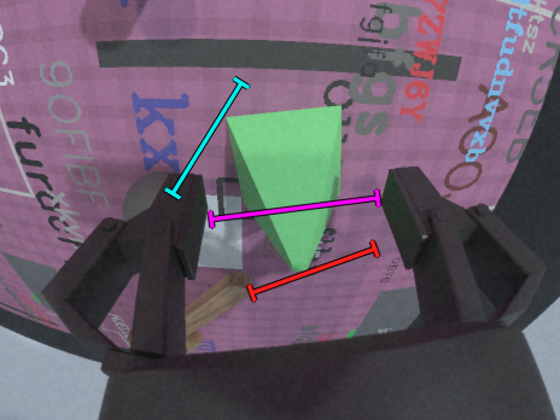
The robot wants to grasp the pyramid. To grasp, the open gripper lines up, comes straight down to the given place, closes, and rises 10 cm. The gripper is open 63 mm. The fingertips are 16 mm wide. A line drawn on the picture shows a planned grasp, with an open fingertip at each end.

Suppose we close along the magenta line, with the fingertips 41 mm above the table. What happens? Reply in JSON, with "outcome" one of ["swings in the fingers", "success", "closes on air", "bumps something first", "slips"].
{"outcome": "success"}
